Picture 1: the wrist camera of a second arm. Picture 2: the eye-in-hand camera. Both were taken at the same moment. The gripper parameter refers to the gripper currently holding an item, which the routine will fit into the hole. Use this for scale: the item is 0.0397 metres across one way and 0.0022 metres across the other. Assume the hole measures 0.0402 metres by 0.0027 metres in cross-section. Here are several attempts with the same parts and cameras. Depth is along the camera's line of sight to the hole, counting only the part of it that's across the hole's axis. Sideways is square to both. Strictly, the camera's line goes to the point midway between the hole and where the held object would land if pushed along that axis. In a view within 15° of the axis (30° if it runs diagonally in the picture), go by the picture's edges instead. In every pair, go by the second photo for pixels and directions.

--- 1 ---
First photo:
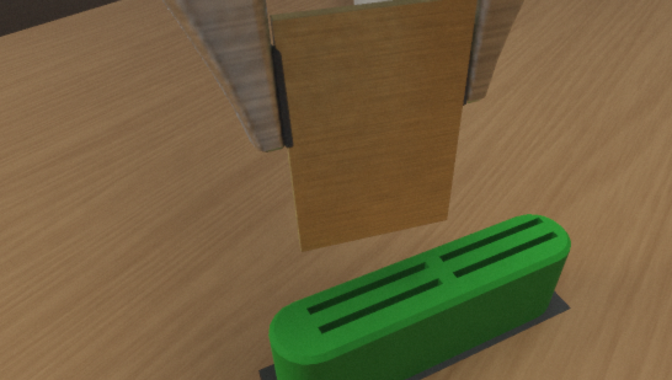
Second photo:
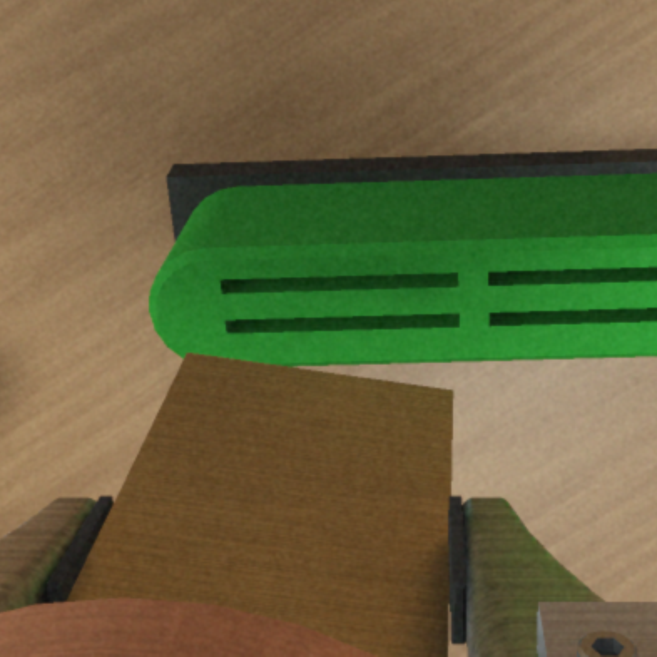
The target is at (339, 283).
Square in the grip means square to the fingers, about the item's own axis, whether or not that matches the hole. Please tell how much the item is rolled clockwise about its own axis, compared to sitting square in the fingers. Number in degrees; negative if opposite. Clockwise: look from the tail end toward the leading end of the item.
8
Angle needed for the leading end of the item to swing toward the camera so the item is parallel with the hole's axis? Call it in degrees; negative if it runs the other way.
0
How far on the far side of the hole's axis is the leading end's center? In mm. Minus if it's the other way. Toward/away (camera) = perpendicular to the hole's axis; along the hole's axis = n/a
3.4
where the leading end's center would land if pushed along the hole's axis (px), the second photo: (336, 301)
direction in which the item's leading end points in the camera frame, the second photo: [0.03, -0.37, 0.93]

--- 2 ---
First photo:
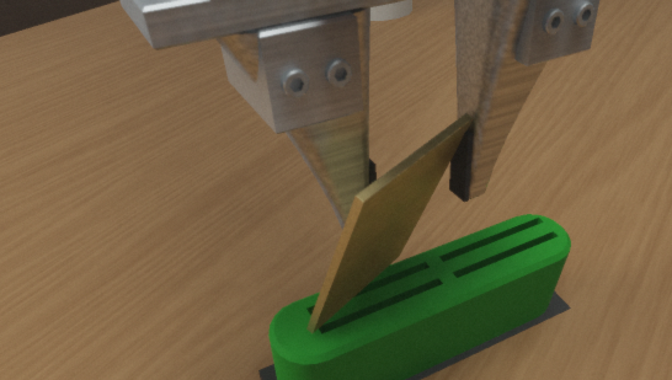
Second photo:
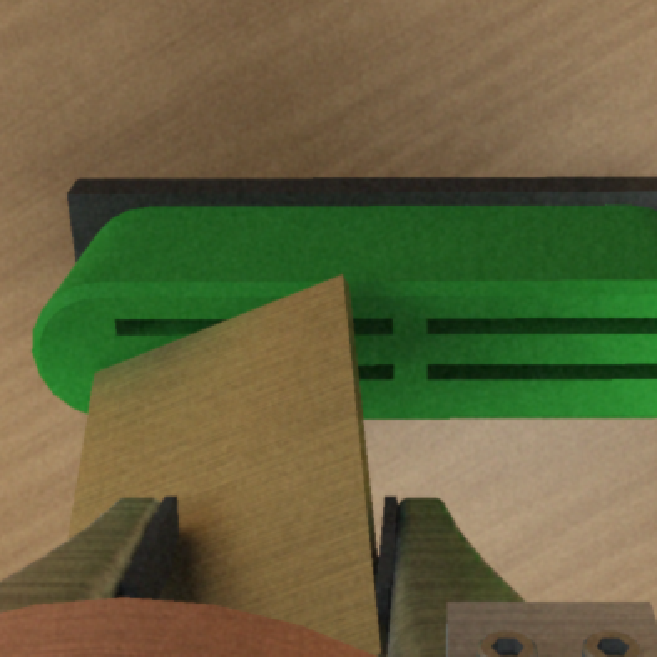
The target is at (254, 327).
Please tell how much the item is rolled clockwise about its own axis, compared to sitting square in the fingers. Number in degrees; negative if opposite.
-22
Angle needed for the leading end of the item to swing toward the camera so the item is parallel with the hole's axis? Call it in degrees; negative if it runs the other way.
-12
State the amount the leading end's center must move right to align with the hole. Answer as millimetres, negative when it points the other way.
4.5
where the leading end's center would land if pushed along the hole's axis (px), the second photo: (221, 325)
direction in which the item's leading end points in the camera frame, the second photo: [-0.13, -0.59, 0.80]

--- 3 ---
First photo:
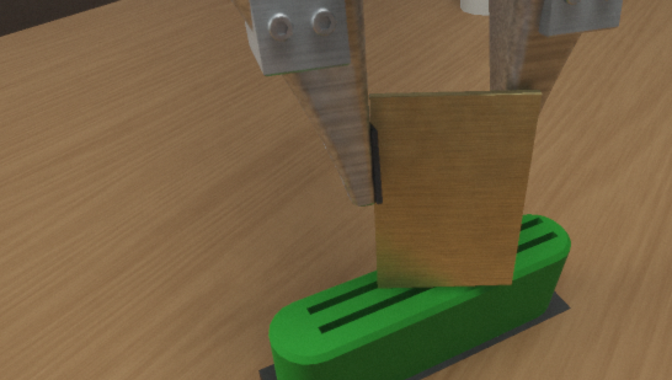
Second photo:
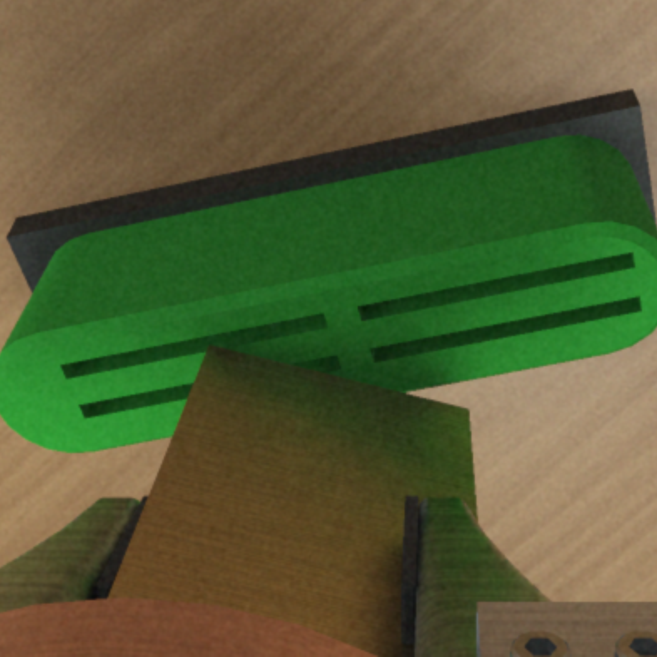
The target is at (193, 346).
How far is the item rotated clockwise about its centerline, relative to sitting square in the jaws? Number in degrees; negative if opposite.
16
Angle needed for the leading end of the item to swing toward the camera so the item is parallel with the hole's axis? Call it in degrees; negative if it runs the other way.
8
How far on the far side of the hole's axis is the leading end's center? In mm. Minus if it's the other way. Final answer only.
1.3
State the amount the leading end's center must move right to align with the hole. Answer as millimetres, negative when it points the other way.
-21.9
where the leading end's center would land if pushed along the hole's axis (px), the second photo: (339, 377)
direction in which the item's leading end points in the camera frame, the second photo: [-0.01, -0.34, 0.94]

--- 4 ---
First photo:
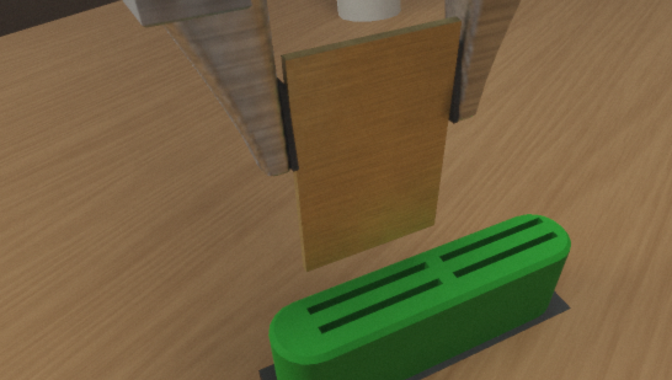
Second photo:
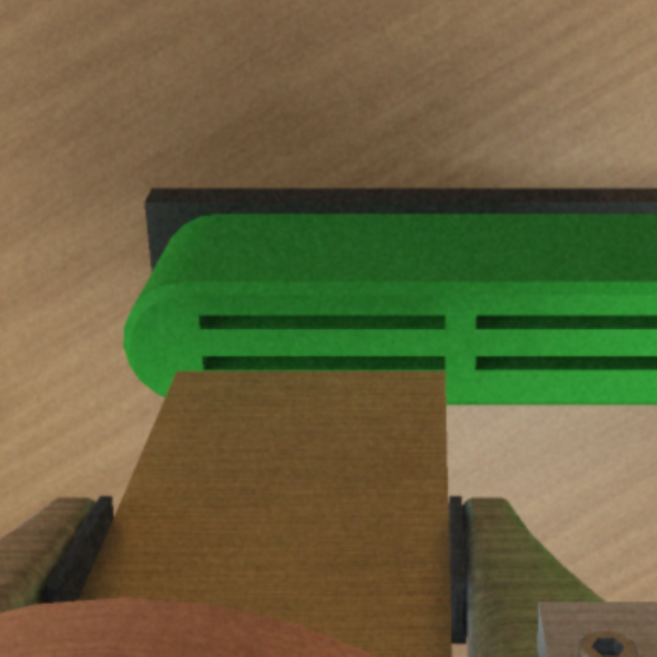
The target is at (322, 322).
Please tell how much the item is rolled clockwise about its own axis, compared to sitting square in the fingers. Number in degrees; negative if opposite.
0
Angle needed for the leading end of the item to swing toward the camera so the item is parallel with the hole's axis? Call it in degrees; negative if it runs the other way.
0
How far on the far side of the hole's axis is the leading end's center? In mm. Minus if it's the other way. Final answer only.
0.0
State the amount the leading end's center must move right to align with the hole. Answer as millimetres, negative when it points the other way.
0.0
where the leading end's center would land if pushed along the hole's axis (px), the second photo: (322, 322)
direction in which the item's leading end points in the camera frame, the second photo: [0.00, -0.37, 0.93]
